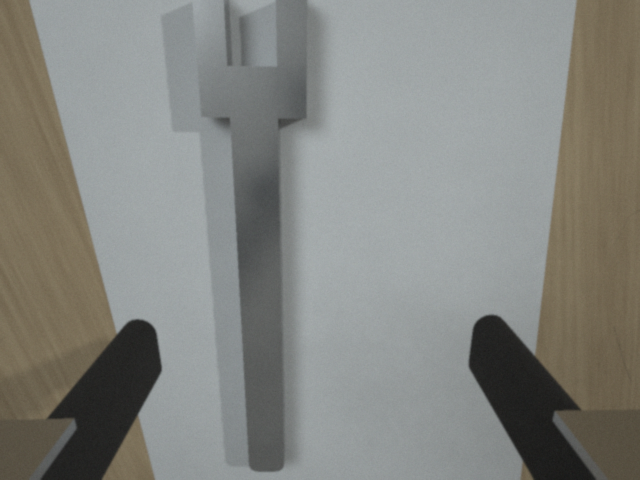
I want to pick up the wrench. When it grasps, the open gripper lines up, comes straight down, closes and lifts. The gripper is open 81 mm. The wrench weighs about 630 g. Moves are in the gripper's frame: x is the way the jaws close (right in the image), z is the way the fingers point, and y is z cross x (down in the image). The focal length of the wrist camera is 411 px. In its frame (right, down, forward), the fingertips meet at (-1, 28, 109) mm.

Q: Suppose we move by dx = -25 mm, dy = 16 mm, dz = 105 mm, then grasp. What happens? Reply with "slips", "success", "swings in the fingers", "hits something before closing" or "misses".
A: success

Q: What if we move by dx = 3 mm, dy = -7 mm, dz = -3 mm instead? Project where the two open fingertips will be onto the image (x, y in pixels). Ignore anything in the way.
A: (163, 330) and (486, 326)

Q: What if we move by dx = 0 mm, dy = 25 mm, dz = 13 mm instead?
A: (185, 392) and (445, 388)

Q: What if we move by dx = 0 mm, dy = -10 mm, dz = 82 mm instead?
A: (222, 222) and (405, 220)

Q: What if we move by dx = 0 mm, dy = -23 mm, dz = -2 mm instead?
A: (145, 269) and (482, 265)

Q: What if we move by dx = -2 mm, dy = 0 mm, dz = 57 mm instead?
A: (207, 264) and (412, 262)

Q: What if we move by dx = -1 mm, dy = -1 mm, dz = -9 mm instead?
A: (142, 365) and (476, 360)

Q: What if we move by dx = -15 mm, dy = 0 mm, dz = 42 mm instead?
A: (161, 280) and (386, 278)
